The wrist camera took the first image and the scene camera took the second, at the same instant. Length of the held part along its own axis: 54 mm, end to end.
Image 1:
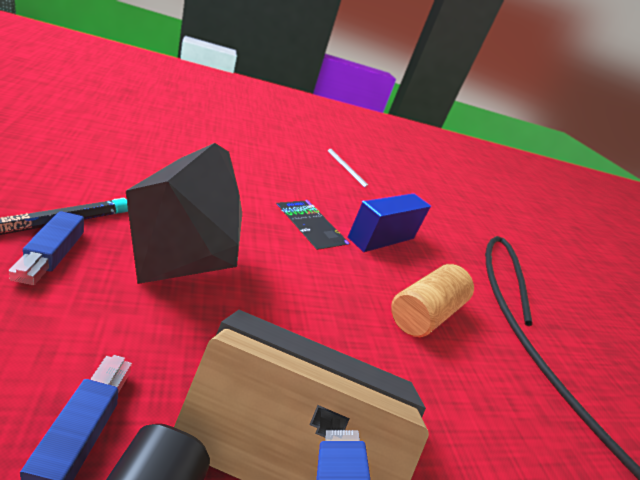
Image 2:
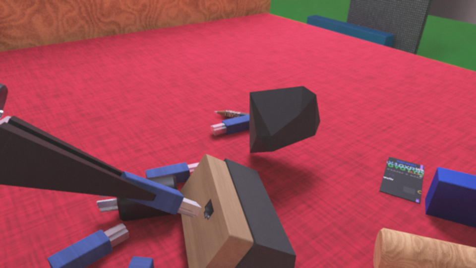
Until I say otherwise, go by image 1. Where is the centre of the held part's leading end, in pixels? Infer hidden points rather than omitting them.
(342, 439)
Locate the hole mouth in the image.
(329, 421)
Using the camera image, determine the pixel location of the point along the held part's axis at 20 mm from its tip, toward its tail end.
(343, 468)
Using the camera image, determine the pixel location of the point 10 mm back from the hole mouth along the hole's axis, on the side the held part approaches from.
(329, 433)
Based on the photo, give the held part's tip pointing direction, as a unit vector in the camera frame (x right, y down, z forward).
[0.05, 0.04, 1.00]
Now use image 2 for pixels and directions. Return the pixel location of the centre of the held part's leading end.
(197, 209)
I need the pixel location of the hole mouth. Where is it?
(209, 209)
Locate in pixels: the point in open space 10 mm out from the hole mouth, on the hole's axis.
(196, 205)
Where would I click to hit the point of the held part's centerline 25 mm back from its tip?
(163, 197)
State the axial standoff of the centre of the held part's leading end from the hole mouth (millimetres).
10.9 mm
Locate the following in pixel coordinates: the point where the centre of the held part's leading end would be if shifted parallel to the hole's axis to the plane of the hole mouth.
(210, 213)
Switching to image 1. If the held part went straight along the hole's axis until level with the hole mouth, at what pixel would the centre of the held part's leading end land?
(341, 426)
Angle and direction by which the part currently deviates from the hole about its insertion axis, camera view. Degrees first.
24° counterclockwise
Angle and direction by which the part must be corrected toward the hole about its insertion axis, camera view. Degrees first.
24° clockwise
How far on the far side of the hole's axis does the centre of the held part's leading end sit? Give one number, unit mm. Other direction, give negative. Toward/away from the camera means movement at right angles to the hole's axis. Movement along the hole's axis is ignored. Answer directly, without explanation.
1.7
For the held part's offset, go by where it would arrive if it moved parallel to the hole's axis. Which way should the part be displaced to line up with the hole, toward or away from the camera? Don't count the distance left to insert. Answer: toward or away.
toward
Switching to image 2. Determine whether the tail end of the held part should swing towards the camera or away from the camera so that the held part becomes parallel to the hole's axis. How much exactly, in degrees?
0°
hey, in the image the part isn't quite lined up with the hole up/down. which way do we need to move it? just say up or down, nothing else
up
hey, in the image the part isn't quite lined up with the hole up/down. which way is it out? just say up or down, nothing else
down
